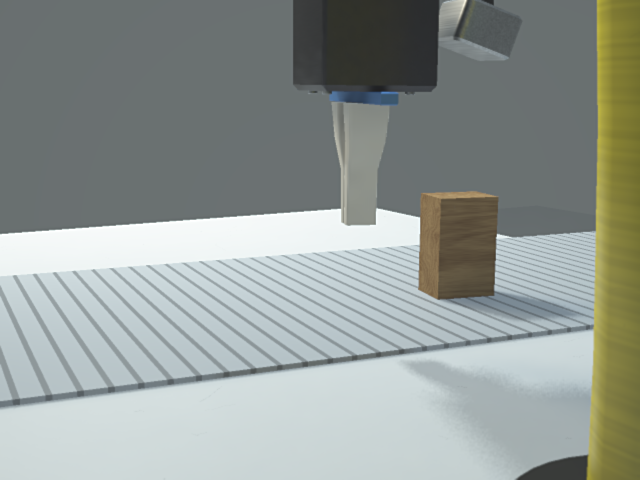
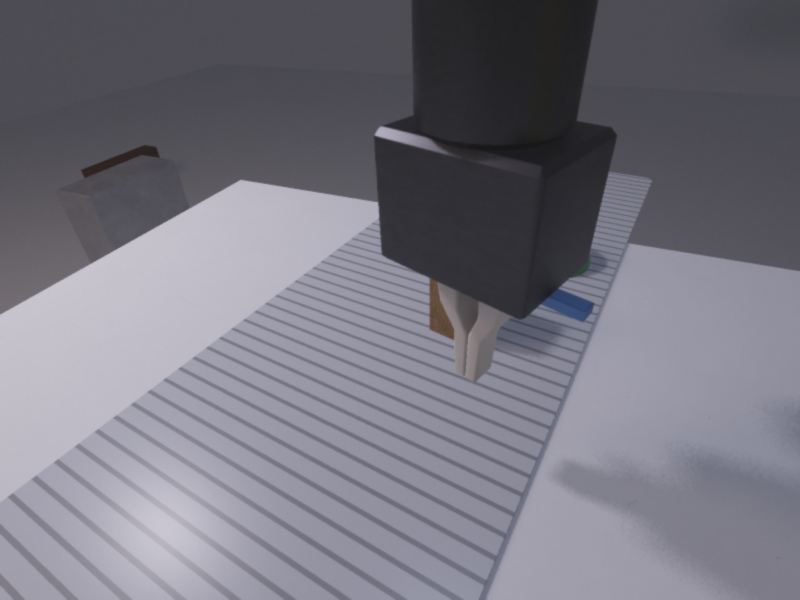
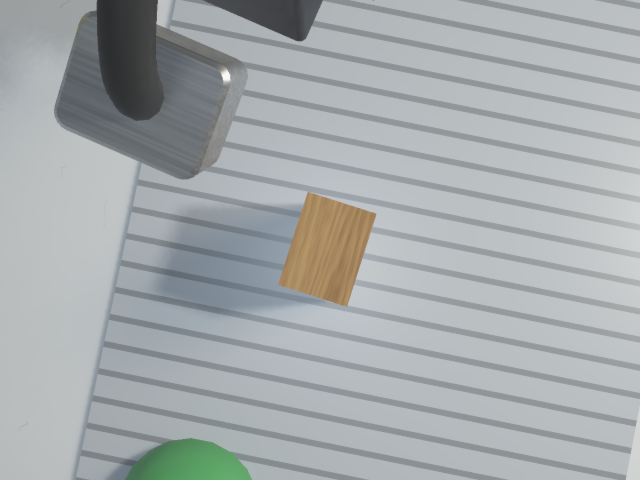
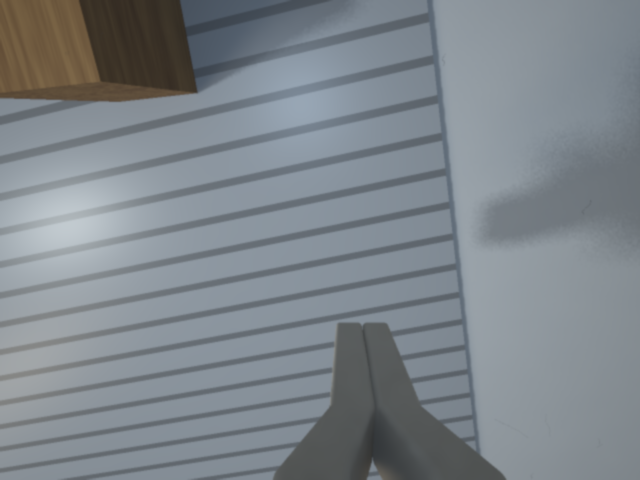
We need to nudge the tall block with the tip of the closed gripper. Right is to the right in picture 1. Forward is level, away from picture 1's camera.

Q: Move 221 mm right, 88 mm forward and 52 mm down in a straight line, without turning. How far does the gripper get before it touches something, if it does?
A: About 203 mm
